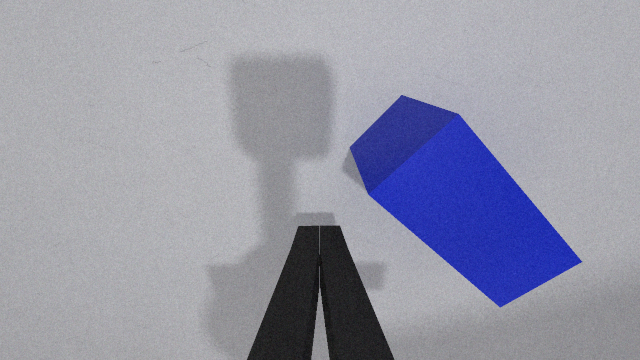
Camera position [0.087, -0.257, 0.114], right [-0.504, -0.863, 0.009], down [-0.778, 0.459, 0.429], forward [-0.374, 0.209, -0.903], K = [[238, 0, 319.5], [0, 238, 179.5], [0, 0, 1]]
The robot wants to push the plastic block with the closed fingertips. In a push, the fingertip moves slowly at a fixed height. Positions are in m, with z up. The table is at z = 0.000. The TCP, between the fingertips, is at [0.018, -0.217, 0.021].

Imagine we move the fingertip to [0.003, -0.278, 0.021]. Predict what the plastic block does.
It slides, and turns counterclockwise by about 30° (seen from above).

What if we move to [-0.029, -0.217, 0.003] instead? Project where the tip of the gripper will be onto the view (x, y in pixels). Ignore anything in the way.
[356, 276]

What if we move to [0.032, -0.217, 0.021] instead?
[304, 224]

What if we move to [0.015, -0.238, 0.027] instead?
[362, 238]

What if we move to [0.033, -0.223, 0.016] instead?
[314, 211]
